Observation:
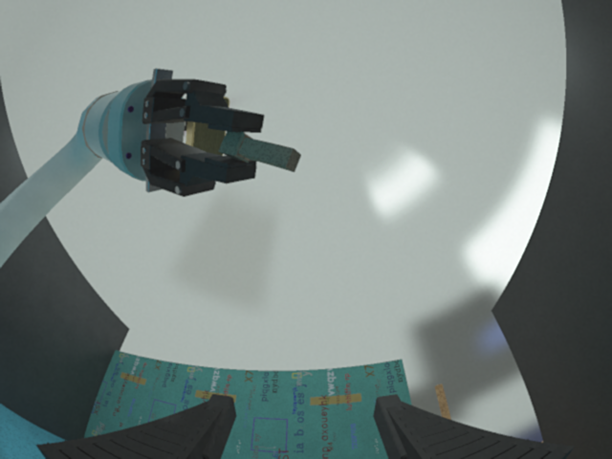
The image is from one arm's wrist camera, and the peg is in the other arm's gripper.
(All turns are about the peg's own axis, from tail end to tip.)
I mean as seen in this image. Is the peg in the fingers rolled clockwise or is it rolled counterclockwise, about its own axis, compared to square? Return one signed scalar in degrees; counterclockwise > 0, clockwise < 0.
-22
